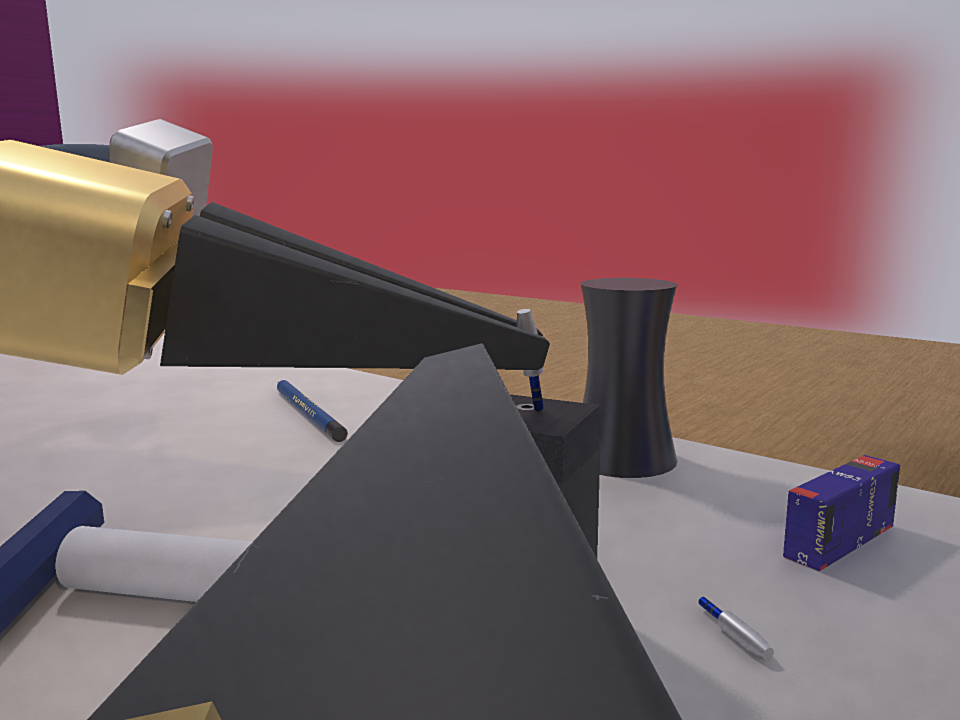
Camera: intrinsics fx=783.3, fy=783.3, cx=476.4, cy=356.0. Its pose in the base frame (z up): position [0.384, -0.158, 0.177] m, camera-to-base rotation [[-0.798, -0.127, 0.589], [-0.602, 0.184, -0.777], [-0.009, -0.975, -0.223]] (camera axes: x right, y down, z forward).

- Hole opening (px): [526, 406]
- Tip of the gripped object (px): [539, 409]
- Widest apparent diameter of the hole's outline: 12 px
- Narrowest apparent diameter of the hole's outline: 3 px
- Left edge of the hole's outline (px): [521, 406]
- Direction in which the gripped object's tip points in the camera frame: [0.17, 0.93, 0.34]
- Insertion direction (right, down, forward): [0.01, 0.97, 0.22]
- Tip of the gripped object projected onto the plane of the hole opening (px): [539, 410]
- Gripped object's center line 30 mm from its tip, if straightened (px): [539, 324]
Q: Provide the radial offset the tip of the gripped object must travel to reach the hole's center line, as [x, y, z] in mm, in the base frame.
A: [6.0, -1.5, 0.0]
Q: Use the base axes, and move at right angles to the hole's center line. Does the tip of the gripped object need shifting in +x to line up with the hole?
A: Yes
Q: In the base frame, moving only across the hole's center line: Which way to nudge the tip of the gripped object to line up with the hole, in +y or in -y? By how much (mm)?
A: -y, 2 mm
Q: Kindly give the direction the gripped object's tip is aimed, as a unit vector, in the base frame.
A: [-0.05, -0.19, -0.98]
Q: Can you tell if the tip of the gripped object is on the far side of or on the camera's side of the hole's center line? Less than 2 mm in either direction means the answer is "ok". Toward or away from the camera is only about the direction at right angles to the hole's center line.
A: Camera's side
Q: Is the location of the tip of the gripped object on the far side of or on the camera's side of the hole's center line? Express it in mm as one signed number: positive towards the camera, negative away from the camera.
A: 5
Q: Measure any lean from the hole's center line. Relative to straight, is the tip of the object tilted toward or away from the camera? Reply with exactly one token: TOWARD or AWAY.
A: AWAY
